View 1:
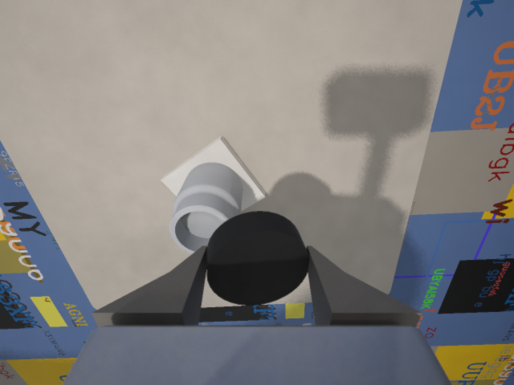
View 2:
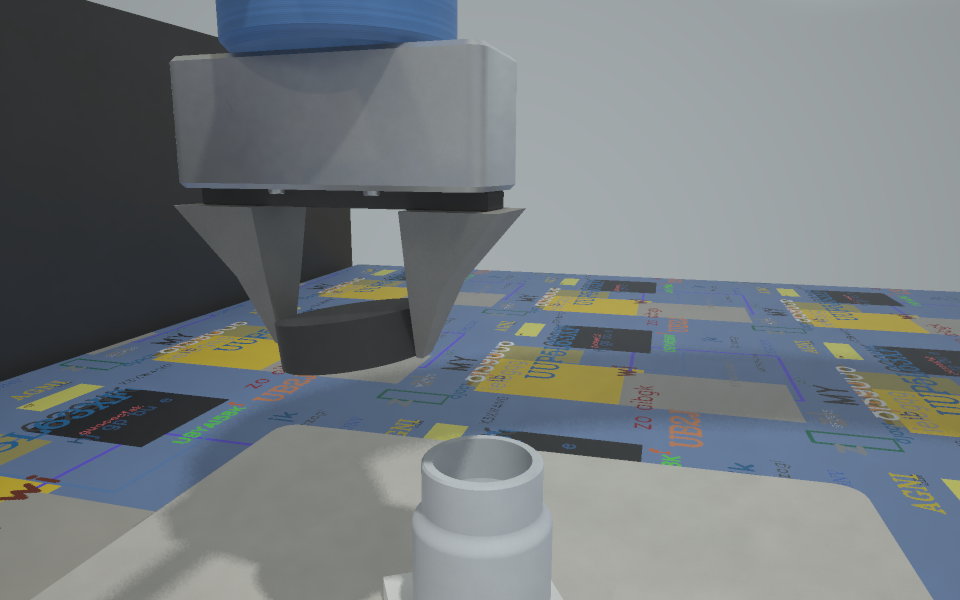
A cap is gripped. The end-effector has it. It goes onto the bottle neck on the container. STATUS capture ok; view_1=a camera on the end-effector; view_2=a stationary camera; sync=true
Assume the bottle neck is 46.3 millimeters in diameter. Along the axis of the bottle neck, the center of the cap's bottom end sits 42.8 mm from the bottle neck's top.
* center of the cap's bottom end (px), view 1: (254, 249)
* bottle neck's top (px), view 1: (201, 232)
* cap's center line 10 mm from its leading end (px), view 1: (257, 262)
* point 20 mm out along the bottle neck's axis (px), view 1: (195, 251)
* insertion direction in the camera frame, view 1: [0.00, -0.49, 0.87]
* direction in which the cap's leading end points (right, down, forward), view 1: [-0.15, -0.51, 0.84]
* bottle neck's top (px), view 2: (482, 458)
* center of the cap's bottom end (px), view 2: (357, 356)
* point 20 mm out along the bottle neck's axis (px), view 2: (482, 408)
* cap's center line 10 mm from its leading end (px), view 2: (353, 328)
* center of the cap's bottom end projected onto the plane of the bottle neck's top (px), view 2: (361, 468)
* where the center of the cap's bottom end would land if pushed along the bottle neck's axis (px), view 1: (255, 207)

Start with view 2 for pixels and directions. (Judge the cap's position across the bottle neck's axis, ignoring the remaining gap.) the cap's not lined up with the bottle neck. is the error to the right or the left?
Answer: to the left

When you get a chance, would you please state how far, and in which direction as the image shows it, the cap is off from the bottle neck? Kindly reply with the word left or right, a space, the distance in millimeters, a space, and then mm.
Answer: left 44.7 mm

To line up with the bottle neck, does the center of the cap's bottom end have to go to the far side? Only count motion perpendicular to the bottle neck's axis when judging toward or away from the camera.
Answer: yes

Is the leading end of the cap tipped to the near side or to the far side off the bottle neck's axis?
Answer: near side

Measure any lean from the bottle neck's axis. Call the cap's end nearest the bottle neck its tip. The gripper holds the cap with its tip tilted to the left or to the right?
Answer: The tip is tilted to the right.

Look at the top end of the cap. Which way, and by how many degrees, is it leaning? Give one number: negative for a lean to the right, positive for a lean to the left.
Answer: +7°

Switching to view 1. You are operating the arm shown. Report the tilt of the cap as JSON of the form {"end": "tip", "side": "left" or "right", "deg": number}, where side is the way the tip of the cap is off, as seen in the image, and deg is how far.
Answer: {"end": "tip", "side": "left", "deg": 9}
